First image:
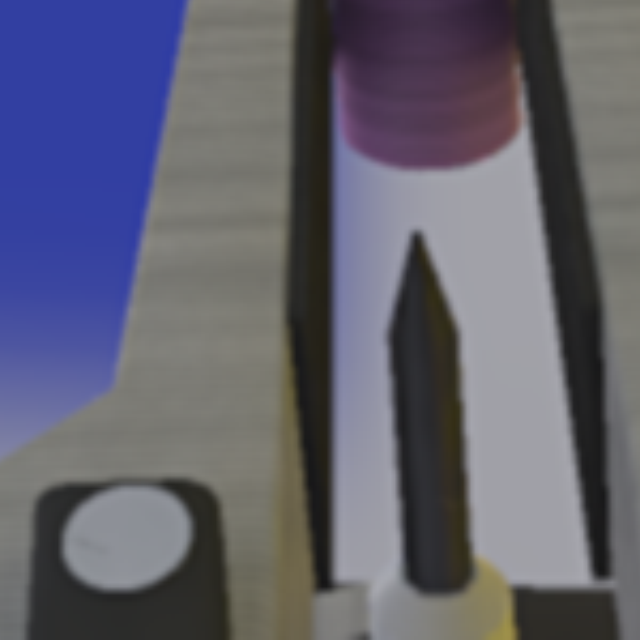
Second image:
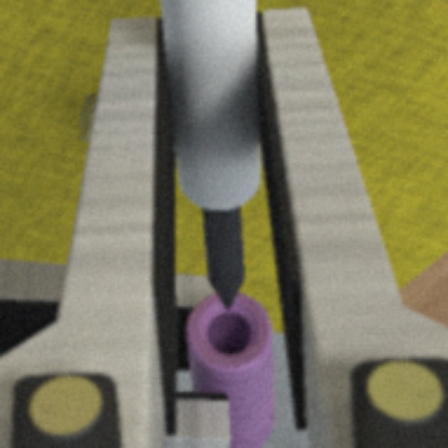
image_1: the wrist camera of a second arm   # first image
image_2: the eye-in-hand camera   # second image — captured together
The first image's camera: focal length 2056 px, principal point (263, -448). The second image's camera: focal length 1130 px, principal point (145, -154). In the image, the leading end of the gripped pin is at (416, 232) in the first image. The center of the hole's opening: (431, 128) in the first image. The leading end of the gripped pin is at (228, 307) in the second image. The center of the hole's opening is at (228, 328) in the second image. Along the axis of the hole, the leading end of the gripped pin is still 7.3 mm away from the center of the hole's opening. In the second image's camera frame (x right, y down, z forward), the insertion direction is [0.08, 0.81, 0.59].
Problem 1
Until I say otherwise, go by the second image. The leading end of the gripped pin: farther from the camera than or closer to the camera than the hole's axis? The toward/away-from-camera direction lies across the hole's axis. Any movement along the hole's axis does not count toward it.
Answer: closer

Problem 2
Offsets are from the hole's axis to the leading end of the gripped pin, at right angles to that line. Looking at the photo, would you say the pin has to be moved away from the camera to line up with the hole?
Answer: Yes

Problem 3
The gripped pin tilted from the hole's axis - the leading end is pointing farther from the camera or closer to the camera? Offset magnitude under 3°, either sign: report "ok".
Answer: ok
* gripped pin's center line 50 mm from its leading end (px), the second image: (210, 37)
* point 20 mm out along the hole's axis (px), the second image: (222, 239)
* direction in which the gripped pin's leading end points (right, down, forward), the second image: [0.08, 0.80, 0.59]
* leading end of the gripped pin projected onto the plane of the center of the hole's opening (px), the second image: (230, 338)
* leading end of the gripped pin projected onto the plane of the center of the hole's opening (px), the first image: (409, 129)
